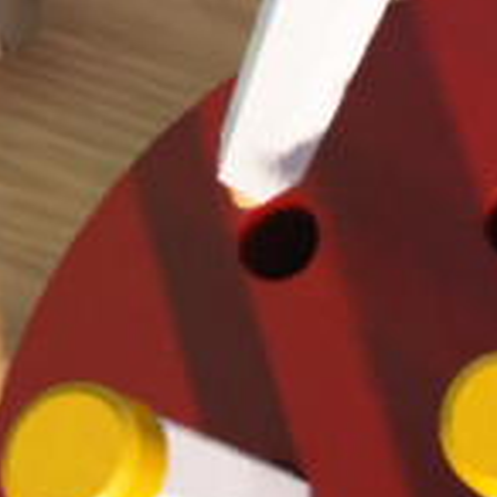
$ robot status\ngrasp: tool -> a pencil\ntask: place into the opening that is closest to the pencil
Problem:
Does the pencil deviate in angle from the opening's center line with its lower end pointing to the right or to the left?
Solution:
Left
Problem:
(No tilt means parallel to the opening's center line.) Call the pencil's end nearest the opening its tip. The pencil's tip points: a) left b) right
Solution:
a
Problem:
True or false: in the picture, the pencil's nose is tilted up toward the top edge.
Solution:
False
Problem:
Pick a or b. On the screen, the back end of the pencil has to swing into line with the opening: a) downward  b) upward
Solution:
a
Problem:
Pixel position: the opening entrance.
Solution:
(277,238)
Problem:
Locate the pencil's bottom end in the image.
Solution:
(241,206)
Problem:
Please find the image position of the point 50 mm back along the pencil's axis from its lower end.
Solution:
(303,49)
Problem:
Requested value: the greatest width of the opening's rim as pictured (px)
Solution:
86 px
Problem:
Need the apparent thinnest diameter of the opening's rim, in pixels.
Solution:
77 px
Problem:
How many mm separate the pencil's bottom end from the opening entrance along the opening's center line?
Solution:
17.3 mm
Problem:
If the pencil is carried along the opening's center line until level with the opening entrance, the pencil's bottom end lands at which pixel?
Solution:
(269,237)
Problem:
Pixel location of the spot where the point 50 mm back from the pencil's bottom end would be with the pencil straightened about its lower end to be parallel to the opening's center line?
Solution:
(126,76)
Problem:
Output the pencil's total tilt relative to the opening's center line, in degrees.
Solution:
19 deg
